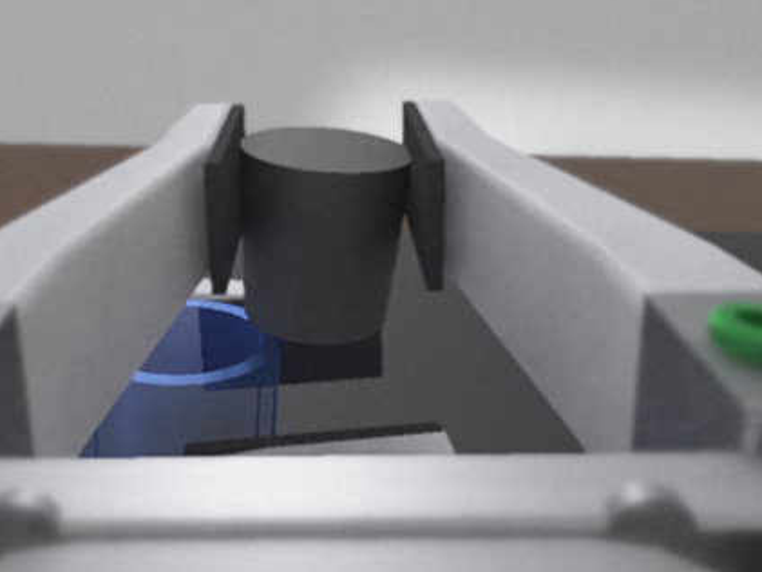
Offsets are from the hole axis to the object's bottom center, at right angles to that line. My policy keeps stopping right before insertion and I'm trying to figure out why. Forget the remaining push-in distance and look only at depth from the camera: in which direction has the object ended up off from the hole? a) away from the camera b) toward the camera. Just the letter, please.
a
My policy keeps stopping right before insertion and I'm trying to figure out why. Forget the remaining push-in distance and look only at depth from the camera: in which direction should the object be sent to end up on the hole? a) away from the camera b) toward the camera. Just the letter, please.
b
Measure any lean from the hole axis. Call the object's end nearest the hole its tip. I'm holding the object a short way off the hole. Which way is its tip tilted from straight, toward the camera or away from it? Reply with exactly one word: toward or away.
away
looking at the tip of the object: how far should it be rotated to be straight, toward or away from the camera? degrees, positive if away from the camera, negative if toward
-4.2°
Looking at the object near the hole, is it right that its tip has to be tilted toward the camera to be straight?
Yes
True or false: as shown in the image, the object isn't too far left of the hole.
True
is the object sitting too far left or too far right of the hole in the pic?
too far right
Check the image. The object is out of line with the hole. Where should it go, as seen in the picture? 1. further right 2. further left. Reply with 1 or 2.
2
